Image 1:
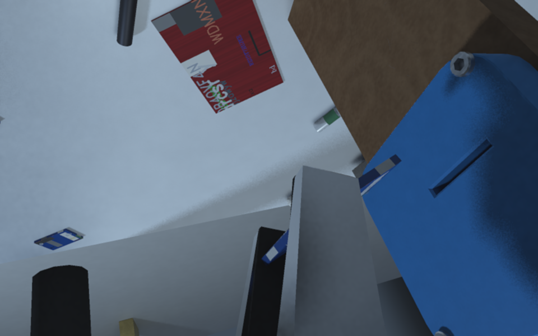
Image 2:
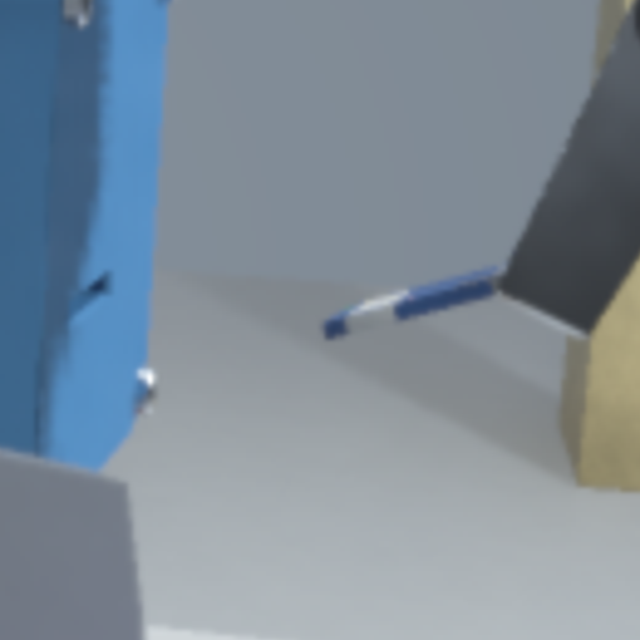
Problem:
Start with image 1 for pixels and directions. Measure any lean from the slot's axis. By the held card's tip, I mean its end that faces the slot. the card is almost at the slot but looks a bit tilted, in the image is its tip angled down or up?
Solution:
its tip is angled up.
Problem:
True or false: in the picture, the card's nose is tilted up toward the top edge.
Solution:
True
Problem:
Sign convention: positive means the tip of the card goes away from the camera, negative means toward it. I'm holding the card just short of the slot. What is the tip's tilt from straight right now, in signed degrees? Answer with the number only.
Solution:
11
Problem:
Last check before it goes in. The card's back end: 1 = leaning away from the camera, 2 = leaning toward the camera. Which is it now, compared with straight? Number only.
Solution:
2
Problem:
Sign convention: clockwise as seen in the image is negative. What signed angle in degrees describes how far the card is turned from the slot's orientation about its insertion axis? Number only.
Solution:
-5
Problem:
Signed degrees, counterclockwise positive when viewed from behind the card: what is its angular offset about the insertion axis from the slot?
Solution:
-5
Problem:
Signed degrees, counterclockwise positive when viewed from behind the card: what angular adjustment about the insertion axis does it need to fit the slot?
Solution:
+5
